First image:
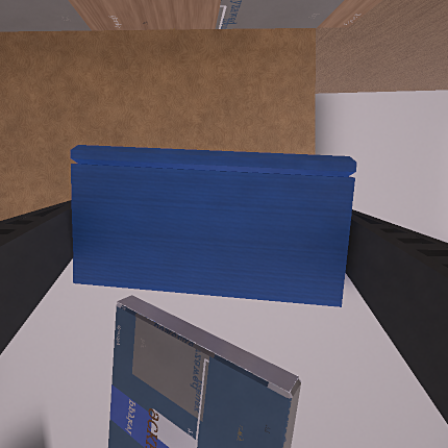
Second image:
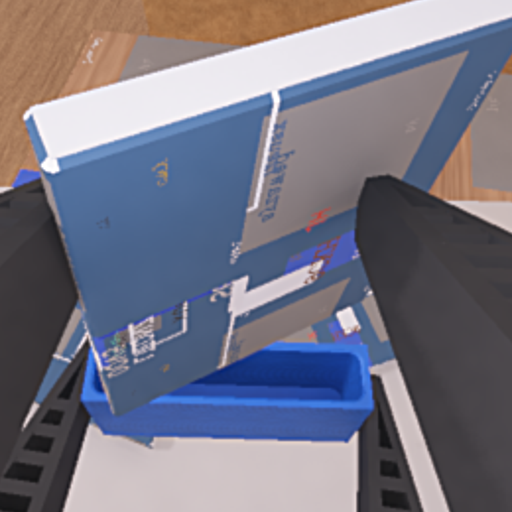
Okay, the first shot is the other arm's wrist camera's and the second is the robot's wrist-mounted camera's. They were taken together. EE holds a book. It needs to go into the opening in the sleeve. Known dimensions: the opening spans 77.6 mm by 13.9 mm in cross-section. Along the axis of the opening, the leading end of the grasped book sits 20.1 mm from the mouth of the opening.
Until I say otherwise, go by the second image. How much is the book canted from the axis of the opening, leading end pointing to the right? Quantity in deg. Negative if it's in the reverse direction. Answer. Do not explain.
-3.4
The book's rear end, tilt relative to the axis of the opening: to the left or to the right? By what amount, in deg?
3.4 degrees right
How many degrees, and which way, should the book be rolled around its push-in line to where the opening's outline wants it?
28.0° clockwise.
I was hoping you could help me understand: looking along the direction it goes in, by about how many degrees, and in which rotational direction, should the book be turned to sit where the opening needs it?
28.0° clockwise
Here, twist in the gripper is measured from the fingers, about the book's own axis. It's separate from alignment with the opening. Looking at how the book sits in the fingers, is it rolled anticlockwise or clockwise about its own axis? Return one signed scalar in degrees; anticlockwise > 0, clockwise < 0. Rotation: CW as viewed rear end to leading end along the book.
28.1
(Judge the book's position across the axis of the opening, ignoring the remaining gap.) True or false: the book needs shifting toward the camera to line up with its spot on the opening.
True
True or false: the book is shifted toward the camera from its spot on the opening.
False
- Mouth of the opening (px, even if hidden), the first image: (205, 282)
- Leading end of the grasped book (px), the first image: (195, 334)
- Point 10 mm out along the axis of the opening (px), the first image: (204, 311)
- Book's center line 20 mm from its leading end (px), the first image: (190, 385)
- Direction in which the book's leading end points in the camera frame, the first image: [0.10, -0.98, -0.16]
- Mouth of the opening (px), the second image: (229, 371)
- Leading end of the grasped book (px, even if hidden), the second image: (241, 338)
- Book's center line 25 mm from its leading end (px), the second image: (251, 299)
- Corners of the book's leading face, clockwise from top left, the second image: (104, 384), (347, 275), (362, 298), (115, 415)
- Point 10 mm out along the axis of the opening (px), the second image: (229, 359)
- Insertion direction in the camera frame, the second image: [-0.04, 0.60, 0.80]
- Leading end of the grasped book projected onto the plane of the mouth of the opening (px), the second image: (239, 363)
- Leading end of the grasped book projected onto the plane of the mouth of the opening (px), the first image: (197, 279)
